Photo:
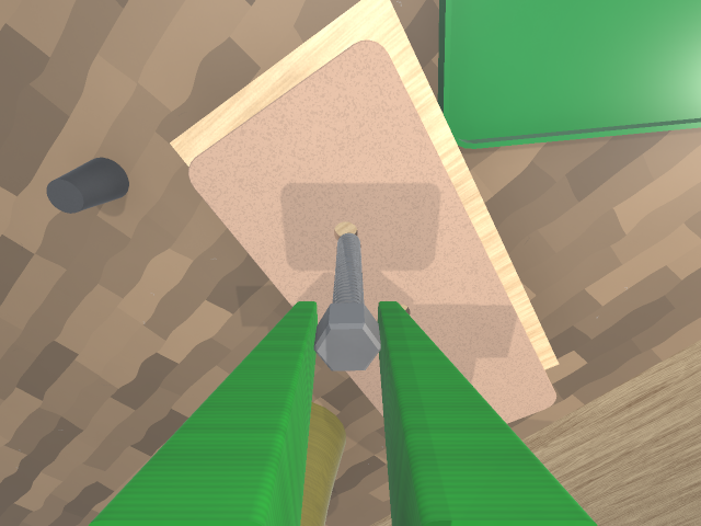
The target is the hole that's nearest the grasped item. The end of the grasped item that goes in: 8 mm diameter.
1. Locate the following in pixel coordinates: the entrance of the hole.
[345, 232]
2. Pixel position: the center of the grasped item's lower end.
[349, 243]
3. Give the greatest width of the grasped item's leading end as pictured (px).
23
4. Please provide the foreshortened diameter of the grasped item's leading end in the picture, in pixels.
21
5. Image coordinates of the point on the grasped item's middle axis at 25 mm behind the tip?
[348, 279]
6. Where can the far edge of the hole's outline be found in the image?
[345, 243]
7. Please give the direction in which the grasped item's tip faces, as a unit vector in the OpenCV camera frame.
[0.00, -0.45, 0.89]
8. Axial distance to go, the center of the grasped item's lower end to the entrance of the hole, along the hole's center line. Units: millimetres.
18 mm
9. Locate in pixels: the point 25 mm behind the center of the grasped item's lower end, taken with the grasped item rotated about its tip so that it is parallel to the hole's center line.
[348, 280]
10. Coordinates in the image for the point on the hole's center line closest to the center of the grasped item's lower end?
[345, 252]
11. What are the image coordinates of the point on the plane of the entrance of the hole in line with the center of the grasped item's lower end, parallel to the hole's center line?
[349, 224]
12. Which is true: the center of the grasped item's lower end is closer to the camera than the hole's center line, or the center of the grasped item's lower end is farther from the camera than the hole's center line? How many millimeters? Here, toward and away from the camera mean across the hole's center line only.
4 mm closer
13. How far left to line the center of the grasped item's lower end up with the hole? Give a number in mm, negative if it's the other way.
1
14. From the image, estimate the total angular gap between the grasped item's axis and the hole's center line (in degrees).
0.2
